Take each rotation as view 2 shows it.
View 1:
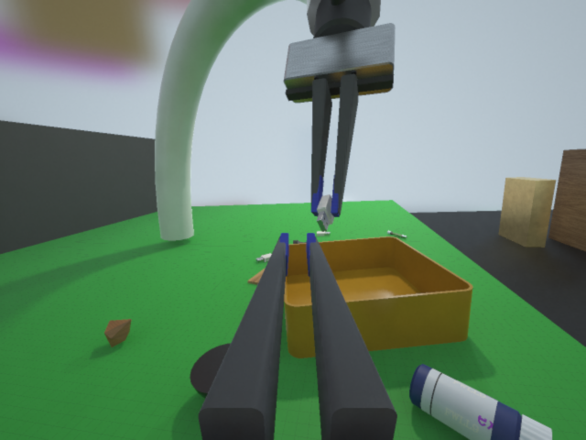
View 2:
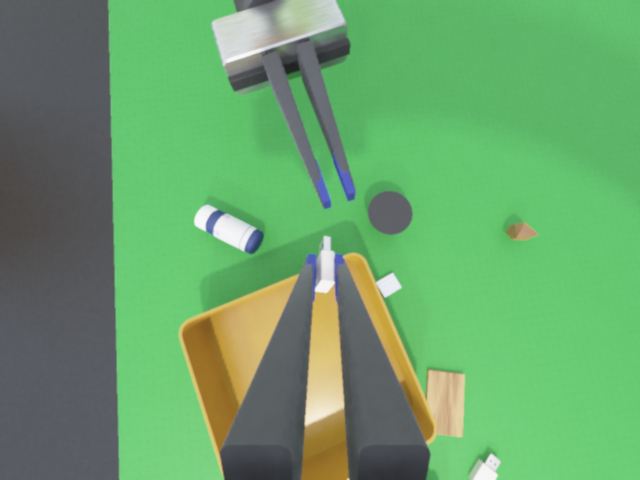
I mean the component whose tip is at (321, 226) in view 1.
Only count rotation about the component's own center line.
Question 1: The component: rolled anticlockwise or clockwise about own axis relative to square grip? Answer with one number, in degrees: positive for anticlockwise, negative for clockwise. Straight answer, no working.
-16
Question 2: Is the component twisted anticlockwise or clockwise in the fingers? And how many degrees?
Clockwise, 16°
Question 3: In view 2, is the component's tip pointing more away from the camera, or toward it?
Away
